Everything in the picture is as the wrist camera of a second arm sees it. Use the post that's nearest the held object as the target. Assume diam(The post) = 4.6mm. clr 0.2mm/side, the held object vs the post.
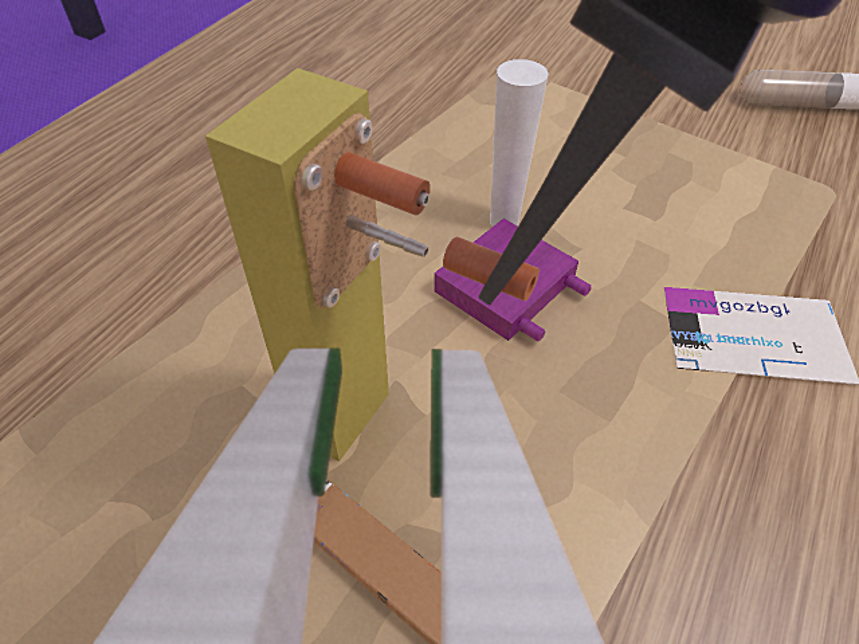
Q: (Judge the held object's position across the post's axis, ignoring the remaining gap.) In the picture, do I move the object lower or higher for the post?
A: Move it lower in the picture.

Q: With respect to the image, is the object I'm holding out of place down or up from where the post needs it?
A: up
